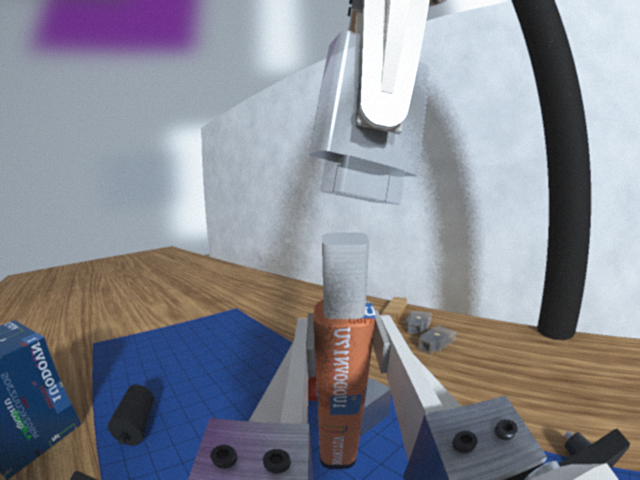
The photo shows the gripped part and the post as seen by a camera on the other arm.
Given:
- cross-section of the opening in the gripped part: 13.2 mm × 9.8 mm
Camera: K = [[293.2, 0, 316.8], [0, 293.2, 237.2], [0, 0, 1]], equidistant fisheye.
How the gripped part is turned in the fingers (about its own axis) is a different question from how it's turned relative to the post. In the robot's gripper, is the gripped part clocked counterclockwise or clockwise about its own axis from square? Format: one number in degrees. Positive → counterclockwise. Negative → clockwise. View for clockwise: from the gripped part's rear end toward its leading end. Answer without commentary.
+20

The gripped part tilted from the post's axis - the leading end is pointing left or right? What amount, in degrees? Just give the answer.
9° left

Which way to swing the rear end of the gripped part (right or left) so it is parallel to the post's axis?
left

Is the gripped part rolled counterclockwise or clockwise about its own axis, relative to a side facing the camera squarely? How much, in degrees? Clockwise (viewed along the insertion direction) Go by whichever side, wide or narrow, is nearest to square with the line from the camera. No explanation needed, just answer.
27° counterclockwise

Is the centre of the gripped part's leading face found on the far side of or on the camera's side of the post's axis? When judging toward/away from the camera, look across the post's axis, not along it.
far side

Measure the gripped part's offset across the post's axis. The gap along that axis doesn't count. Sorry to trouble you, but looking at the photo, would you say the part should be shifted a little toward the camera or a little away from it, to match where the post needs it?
toward

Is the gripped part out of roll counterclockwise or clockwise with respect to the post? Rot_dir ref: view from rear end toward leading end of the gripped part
counterclockwise

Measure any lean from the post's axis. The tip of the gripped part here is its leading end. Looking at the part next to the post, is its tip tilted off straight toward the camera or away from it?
Its tip is tilted off toward the camera.

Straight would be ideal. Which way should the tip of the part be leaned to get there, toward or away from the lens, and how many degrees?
Away from the lens, 17°

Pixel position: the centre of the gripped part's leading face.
[359, 198]

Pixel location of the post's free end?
[345, 238]

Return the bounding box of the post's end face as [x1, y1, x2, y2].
[321, 232, 369, 245]

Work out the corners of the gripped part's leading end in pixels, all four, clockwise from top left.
[318, 191], [339, 192], [401, 205], [374, 202]

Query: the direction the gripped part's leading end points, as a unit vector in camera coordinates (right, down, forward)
[-0.17, 0.98, 0.10]

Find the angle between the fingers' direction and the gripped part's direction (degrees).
0

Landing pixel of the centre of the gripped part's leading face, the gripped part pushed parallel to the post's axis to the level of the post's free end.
[358, 236]

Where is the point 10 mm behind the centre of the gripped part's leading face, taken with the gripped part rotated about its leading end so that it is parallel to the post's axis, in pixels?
[359, 159]

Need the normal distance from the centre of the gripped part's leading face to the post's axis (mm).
3.9
